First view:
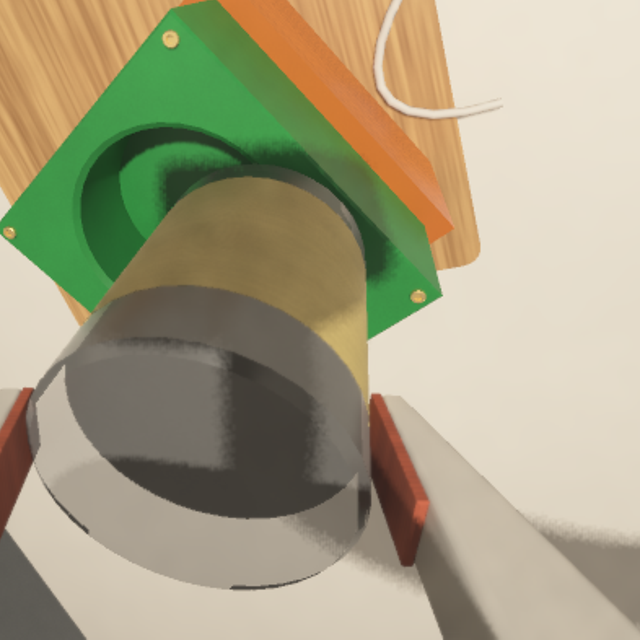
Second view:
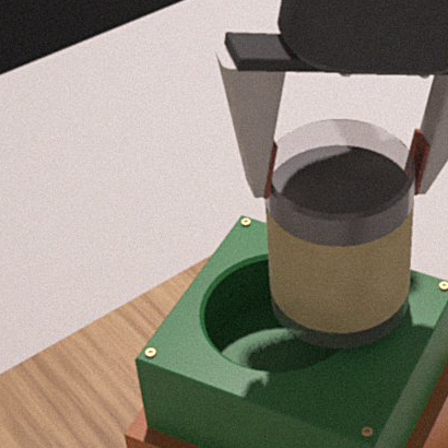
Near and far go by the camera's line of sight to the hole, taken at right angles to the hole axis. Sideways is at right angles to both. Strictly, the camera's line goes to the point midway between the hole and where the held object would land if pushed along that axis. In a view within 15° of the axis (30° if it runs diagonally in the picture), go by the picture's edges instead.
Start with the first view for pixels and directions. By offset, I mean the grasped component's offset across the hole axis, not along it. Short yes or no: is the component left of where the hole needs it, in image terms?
No
